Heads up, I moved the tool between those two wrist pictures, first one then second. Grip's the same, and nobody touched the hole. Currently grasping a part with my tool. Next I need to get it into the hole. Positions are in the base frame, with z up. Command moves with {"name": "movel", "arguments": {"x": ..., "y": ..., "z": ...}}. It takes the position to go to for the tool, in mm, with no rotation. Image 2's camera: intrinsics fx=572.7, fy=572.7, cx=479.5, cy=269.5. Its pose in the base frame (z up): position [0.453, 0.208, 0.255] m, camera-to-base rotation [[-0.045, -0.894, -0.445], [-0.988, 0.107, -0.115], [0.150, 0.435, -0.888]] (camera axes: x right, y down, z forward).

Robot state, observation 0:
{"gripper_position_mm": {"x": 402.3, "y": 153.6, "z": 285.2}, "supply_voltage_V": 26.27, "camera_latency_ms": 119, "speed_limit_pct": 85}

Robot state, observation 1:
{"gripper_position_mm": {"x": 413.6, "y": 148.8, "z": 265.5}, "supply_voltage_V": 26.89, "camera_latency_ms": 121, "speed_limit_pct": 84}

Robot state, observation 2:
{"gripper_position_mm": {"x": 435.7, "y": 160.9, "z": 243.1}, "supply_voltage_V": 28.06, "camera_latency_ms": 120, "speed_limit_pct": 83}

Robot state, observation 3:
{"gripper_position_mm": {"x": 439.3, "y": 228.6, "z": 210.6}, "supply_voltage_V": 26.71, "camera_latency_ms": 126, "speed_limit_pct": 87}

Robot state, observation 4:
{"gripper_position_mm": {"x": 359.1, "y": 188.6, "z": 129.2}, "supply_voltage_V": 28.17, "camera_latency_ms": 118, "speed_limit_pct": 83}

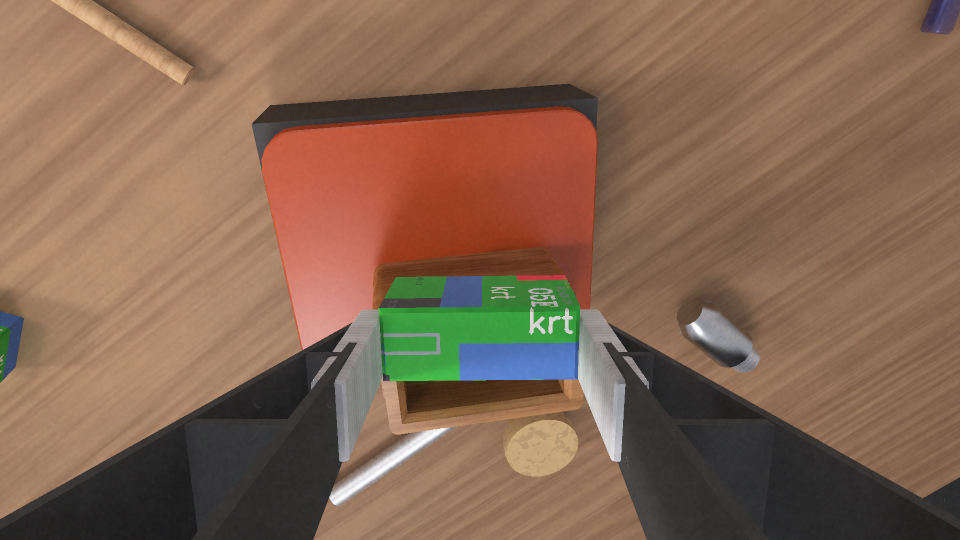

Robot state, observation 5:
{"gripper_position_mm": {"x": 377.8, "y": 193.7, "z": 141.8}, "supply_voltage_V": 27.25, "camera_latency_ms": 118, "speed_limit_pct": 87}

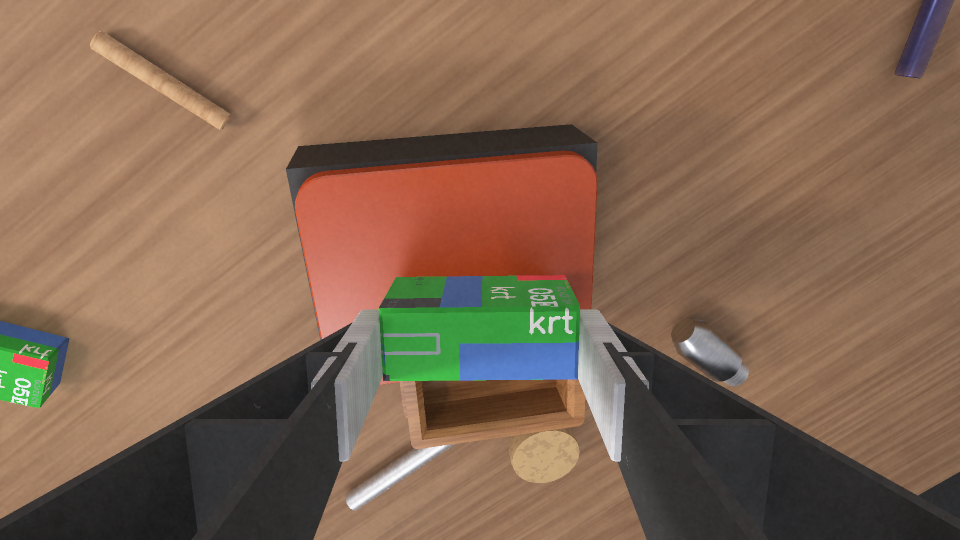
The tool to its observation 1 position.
{"name": "movel", "arguments": {"x": 413.6, "y": 148.8, "z": 265.5}}
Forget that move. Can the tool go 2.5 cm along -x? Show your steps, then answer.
Now at {"x": 377.8, "y": 193.7, "z": 141.8}
Move by {"x": -25.0, "y": 0.0, "z": 0.0}
x: 377.8 - 25.0 = 352.8
y: 193.7 + 0.0 = 193.7
z: 141.8 + 0.0 = 141.8
So: {"name": "movel", "arguments": {"x": 352.8, "y": 193.7, "z": 141.8}}
